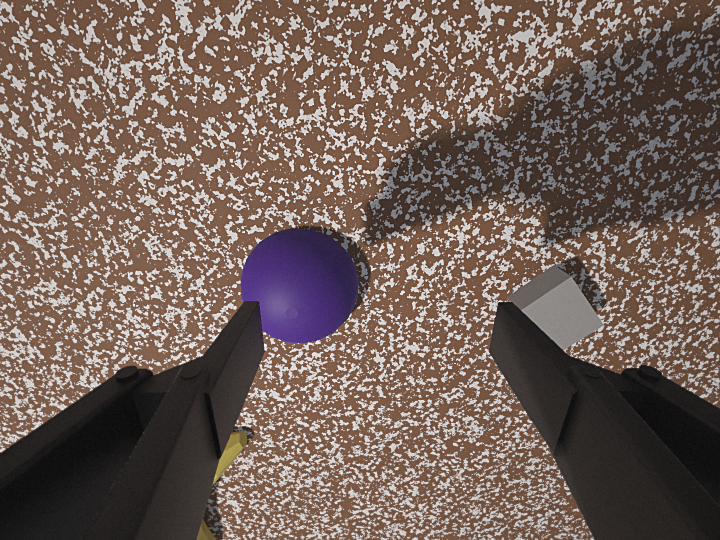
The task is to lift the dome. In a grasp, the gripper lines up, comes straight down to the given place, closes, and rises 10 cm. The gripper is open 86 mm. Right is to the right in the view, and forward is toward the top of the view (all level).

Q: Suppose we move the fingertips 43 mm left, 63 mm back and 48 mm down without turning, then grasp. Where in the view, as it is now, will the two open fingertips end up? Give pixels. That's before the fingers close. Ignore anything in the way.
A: (219, 378) and (371, 378)

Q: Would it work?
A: No.
